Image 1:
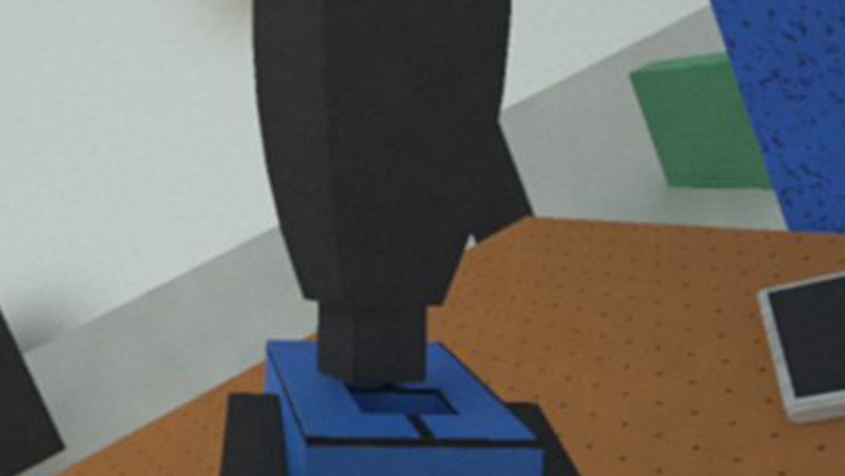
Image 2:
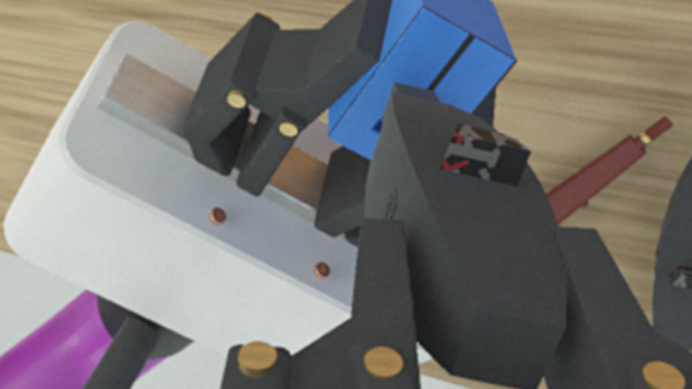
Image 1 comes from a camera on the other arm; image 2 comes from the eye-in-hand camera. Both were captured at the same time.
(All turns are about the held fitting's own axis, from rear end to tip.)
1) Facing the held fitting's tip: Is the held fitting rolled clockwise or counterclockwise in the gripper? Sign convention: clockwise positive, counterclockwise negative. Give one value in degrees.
-13
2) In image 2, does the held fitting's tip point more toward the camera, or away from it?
away
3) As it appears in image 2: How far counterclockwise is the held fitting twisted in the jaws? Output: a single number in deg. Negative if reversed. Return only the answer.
-13
